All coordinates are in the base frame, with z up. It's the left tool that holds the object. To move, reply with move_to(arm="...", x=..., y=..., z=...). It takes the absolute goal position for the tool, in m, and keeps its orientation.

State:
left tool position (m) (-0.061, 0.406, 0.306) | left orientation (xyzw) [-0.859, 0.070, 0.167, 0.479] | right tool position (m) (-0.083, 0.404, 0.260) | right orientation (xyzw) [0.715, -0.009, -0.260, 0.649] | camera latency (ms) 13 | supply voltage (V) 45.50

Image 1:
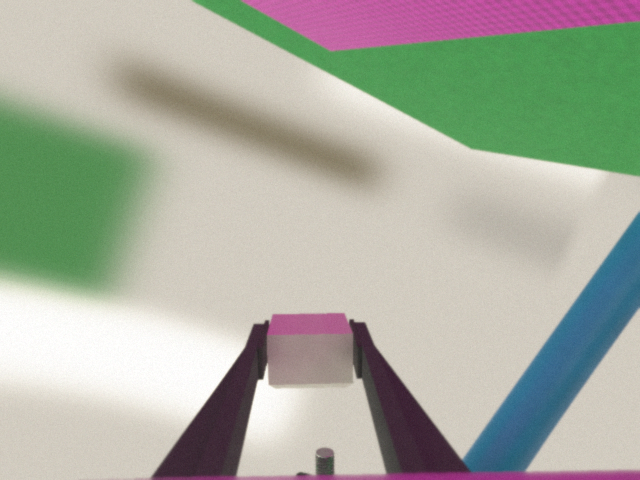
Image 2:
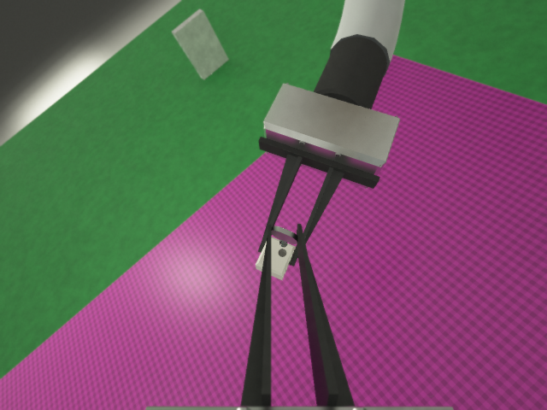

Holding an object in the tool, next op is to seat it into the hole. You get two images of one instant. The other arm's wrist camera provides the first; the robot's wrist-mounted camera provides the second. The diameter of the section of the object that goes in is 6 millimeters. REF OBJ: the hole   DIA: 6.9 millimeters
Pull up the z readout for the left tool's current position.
0.306 m
